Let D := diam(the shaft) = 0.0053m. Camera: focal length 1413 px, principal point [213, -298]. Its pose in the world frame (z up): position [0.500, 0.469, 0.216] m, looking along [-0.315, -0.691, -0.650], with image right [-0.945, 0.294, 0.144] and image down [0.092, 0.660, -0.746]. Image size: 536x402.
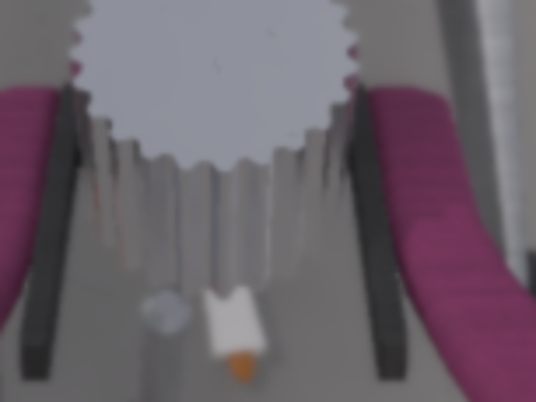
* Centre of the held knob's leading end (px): [214, 176]
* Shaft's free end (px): [167, 303]
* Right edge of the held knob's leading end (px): [335, 187]
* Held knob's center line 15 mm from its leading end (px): [214, 75]
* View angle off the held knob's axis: 34 degrees
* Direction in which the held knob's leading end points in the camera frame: [0.00, 0.79, 0.61]
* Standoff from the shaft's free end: 27.0 mm
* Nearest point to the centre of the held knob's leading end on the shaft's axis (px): [182, 174]
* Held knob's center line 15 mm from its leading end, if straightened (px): [226, 88]
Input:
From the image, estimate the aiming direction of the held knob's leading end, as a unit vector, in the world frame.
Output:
[-0.12, 0.10, -0.99]
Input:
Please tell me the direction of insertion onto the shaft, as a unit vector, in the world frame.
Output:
[-0.08, 0.00, -1.00]
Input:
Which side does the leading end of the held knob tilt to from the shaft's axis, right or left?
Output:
Right
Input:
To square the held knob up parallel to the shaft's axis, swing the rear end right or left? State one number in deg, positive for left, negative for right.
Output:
-5
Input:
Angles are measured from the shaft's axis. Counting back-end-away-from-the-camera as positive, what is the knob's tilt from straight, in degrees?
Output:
4 degrees
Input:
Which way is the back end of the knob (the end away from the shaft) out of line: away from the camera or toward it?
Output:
Away from the camera
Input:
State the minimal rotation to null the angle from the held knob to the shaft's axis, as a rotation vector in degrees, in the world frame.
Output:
[-6, -3, 0]
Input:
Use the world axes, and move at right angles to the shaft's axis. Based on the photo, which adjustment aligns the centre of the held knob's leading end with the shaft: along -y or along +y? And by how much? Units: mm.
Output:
-y, 1.0 mm
